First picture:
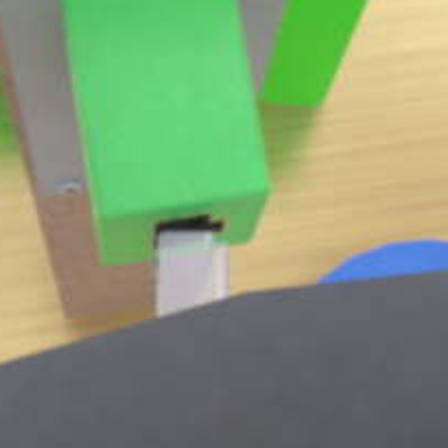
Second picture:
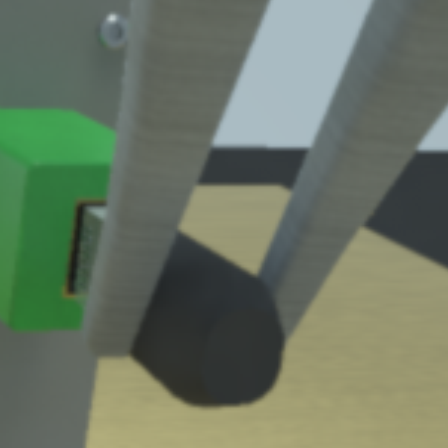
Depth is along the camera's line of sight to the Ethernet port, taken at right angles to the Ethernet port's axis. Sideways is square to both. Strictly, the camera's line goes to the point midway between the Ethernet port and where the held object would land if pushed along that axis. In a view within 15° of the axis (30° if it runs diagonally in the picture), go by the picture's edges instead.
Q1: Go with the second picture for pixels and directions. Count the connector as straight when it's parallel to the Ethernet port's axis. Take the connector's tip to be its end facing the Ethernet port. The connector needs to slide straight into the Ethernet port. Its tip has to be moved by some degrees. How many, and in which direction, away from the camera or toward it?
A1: 10 degrees, toward the camera.

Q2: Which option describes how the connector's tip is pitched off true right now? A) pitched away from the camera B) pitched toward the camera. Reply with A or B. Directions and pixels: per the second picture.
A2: A

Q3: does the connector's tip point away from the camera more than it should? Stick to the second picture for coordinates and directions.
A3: yes
